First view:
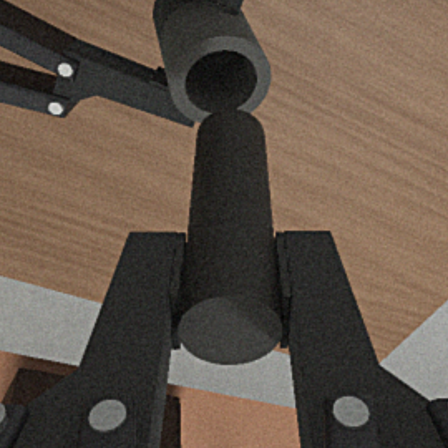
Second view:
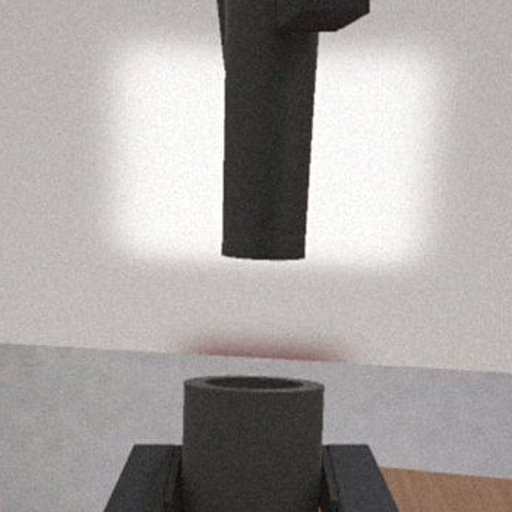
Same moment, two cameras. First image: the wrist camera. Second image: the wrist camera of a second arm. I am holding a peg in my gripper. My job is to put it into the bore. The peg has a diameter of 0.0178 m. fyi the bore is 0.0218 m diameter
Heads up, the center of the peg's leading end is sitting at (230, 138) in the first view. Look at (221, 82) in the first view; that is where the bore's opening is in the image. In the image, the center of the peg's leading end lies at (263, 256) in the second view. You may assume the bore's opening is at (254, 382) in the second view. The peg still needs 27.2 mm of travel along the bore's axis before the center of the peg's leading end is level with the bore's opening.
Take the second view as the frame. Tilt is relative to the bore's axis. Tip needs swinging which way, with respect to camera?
Toward the camera.
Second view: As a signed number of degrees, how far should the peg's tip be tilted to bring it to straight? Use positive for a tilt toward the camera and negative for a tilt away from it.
+13°
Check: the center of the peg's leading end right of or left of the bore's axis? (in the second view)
right
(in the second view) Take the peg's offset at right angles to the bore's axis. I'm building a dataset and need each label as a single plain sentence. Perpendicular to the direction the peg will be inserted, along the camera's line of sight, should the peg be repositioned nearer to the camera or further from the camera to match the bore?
It should be repositioned further from the camera.
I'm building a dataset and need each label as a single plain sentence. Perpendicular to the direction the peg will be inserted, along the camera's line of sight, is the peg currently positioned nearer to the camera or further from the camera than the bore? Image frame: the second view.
It is positioned nearer to the camera.
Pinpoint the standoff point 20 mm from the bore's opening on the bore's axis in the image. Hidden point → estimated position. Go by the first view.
(235, 121)
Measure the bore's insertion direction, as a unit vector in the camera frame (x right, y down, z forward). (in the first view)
[-0.23, -0.58, 0.78]
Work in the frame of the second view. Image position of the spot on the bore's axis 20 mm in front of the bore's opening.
(257, 291)
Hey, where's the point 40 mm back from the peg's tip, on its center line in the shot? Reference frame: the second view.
(271, 43)
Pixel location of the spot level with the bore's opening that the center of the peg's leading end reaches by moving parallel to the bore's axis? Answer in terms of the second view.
(259, 384)
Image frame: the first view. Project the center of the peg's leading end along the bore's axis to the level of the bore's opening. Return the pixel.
(211, 83)
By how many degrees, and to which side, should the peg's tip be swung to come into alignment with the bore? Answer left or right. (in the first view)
10 degrees, left
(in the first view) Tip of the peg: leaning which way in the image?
Right
